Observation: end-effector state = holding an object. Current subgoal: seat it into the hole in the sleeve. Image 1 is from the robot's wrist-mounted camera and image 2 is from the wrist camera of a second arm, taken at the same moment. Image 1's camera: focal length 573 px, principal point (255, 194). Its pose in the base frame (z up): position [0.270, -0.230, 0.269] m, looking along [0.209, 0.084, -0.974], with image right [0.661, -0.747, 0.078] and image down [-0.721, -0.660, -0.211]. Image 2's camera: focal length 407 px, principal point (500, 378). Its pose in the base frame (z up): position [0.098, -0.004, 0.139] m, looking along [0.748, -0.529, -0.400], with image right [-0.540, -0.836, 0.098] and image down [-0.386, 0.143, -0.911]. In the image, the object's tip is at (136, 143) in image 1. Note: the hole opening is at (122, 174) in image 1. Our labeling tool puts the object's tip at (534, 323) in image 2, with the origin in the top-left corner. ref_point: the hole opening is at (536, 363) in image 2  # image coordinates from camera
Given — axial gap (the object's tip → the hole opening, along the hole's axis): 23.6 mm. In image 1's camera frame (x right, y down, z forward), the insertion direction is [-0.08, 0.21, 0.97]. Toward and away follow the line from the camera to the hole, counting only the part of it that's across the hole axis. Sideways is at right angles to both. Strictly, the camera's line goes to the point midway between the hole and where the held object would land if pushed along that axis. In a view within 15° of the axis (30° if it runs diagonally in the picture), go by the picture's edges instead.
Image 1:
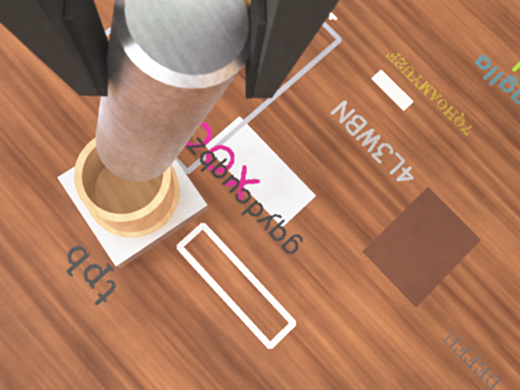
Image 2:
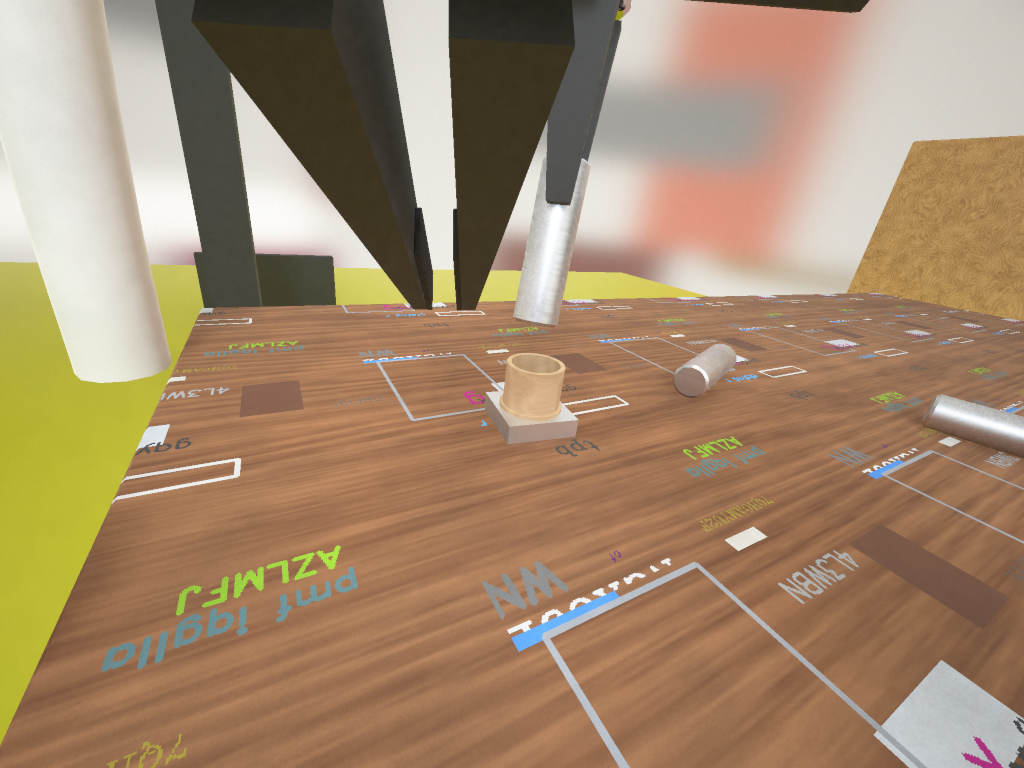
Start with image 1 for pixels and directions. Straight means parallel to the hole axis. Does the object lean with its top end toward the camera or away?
toward
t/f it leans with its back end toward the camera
true
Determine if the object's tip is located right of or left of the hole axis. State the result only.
right
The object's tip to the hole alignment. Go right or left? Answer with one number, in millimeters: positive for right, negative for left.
-10
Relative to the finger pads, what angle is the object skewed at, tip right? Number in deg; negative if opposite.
-13
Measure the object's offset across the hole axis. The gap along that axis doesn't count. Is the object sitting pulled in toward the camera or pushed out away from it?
Pushed out away from the camera, 1 mm.
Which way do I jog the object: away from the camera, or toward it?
toward
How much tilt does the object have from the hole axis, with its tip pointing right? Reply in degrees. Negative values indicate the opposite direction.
-11
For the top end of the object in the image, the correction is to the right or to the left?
left
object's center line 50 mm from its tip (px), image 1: (155, 97)
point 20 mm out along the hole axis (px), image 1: (114, 161)
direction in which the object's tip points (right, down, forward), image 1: [-0.30, 0.17, 0.94]
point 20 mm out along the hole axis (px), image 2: (540, 334)
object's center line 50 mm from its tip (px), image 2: (550, 244)
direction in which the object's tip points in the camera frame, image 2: [-0.18, 0.96, 0.19]
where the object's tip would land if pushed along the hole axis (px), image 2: (529, 357)
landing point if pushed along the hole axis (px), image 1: (144, 160)
